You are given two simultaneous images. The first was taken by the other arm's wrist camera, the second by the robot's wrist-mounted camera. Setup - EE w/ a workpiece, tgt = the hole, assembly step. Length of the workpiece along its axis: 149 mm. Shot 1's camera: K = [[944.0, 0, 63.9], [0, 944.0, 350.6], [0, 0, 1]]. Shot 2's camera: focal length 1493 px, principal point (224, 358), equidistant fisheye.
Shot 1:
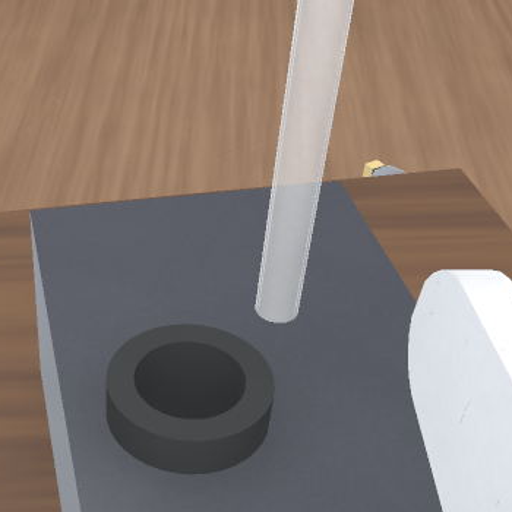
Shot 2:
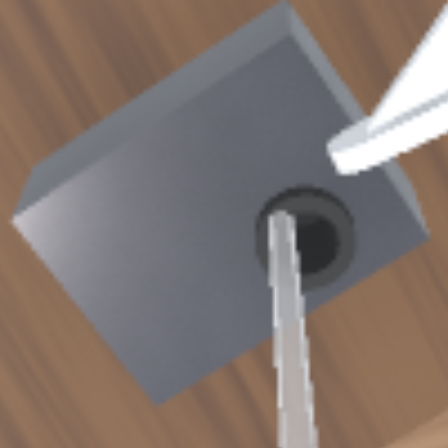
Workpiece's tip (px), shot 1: (276, 309)
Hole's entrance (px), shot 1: (189, 378)
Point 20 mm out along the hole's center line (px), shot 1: (200, 248)
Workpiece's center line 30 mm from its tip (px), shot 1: (314, 71)
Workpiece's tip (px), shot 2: (281, 222)
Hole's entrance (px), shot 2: (305, 243)
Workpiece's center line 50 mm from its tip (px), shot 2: (289, 322)
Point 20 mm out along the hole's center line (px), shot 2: (310, 279)
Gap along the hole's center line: 10.1 mm
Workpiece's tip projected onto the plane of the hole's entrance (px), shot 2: (279, 205)
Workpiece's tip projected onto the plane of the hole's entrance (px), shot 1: (266, 370)
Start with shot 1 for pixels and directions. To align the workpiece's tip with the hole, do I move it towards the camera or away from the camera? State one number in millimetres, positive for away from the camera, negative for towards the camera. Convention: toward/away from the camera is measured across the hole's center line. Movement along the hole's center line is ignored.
-3.1
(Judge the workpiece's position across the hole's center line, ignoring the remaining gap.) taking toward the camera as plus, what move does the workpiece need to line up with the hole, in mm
+3.1 mm
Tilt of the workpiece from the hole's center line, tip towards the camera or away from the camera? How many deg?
0°
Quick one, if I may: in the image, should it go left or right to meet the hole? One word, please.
left
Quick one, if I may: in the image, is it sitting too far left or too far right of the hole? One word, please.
right
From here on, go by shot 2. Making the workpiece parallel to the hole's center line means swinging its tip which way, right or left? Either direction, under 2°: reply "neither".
neither
